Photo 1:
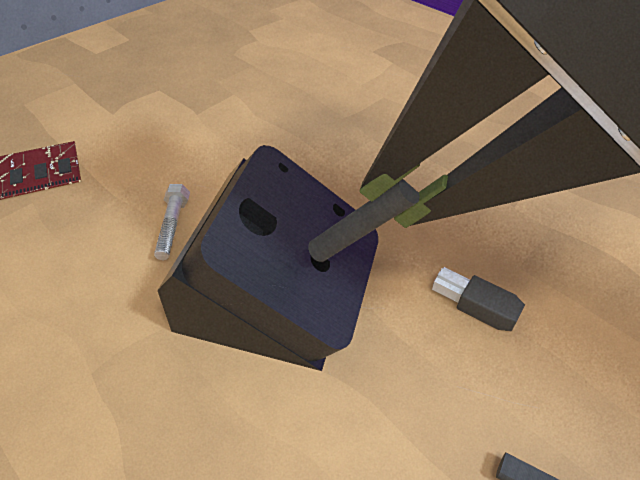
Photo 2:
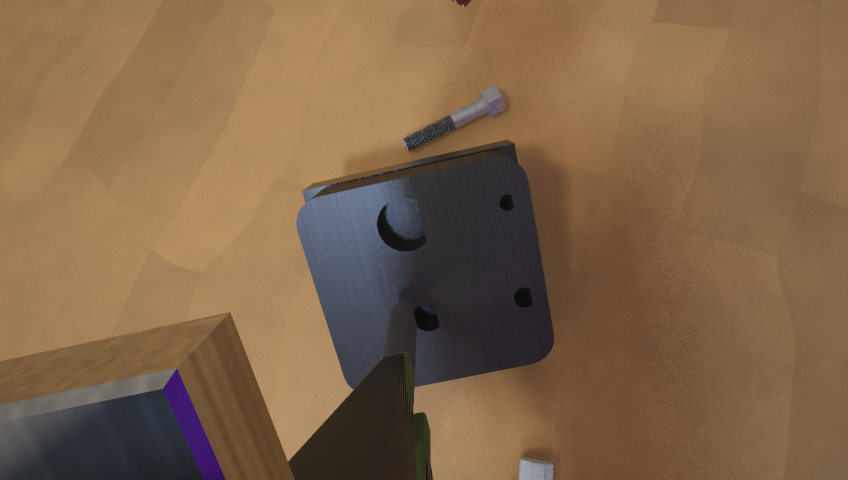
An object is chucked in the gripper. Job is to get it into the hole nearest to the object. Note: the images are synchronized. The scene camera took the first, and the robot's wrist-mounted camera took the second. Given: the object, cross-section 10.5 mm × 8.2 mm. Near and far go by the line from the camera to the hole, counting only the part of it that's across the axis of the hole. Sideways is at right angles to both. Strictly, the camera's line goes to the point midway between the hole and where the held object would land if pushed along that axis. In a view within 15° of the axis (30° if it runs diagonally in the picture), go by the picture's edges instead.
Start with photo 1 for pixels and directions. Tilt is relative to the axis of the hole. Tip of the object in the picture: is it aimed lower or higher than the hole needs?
higher
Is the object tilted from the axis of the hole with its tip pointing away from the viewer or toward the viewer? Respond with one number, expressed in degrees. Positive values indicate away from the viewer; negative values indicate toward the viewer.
-1
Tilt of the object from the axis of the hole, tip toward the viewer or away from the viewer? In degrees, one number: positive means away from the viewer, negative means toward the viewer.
-1
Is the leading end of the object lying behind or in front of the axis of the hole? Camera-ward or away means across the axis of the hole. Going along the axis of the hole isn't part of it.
In front
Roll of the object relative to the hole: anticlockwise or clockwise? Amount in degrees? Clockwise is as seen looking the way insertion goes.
0°
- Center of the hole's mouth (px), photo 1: (320, 260)
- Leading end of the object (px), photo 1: (318, 250)
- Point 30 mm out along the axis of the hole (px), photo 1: (361, 232)
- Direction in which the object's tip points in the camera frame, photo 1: [-0.61, 0.41, 0.68]
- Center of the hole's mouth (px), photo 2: (428, 317)
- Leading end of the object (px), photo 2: (405, 315)
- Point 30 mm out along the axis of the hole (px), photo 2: (427, 363)
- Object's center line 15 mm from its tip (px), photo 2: (402, 340)
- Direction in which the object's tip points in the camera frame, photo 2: [-0.01, -0.32, 0.95]
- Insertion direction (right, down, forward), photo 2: [-0.01, -0.28, 0.96]
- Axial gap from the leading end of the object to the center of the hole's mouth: 11 mm
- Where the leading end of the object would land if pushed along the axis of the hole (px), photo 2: (406, 301)
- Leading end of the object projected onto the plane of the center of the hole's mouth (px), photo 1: (303, 261)
